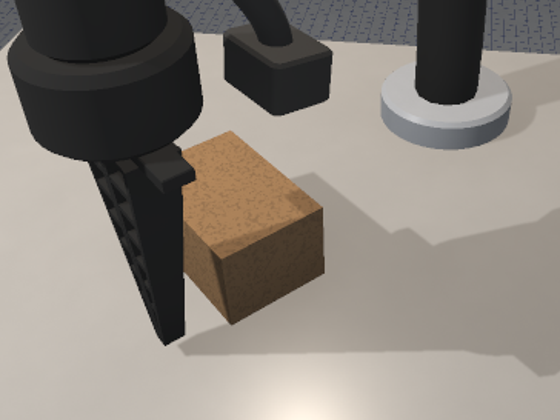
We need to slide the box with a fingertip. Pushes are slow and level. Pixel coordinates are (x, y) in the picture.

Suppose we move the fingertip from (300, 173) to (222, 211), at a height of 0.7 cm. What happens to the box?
It slides, and turns counterclockwise by about 20° (seen from above).
